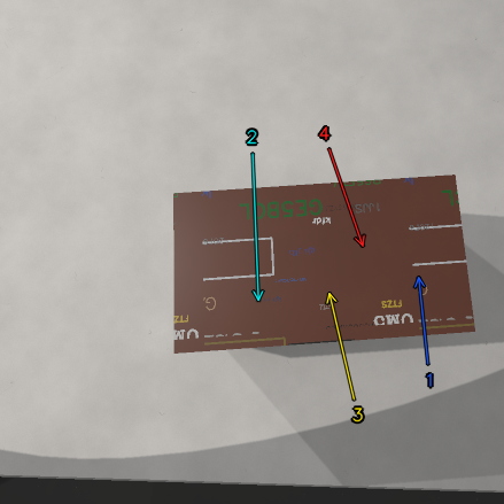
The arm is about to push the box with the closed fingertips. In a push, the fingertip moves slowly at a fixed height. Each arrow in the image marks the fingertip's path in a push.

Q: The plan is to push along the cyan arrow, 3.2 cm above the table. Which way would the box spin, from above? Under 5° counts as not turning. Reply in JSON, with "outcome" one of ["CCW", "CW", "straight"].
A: {"outcome": "CCW"}
